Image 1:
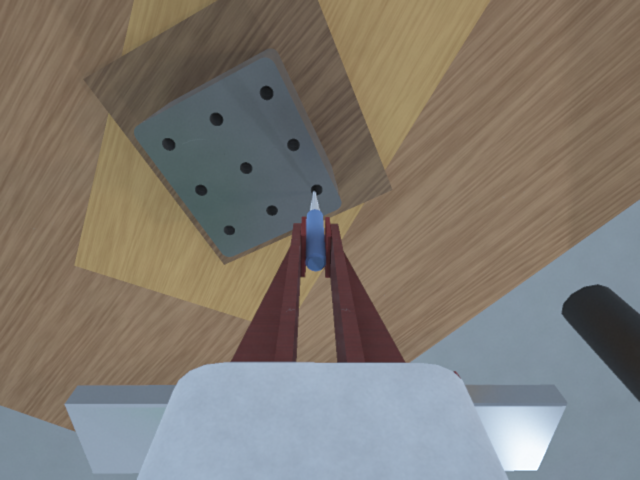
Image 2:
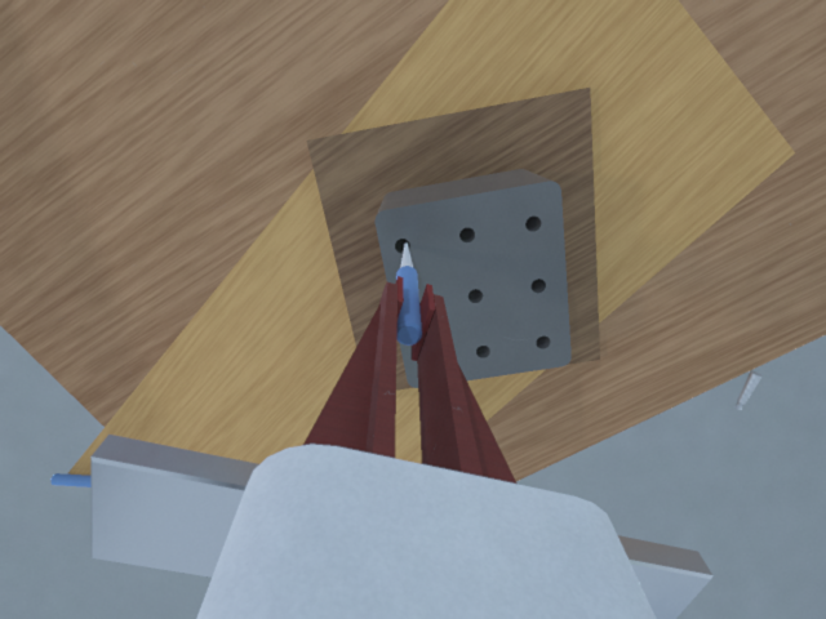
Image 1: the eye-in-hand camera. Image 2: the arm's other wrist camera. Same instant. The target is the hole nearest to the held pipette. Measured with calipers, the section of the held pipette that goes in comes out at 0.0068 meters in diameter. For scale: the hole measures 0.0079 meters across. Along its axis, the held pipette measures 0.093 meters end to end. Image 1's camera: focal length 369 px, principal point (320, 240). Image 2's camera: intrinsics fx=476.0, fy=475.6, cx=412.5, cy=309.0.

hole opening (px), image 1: (316, 189)
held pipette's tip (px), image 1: (314, 192)
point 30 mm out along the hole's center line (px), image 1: (319, 210)
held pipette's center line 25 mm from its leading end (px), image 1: (314, 206)
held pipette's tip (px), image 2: (406, 244)
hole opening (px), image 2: (402, 246)
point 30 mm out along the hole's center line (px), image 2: (400, 262)
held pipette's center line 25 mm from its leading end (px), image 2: (406, 262)
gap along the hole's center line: 0.5 mm
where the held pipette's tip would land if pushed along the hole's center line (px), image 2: (406, 244)
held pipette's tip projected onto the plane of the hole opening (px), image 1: (314, 191)
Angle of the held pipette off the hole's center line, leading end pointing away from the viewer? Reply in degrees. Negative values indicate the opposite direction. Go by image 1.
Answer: 5.0
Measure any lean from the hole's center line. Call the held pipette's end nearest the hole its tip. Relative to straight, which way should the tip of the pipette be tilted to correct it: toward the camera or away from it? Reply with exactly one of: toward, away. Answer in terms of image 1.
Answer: toward
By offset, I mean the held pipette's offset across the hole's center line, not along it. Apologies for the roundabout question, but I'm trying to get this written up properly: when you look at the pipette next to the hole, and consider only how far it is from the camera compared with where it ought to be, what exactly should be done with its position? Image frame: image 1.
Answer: Move it closer to the camera
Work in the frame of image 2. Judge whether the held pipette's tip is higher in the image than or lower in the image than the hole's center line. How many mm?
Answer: 1.0 mm higher
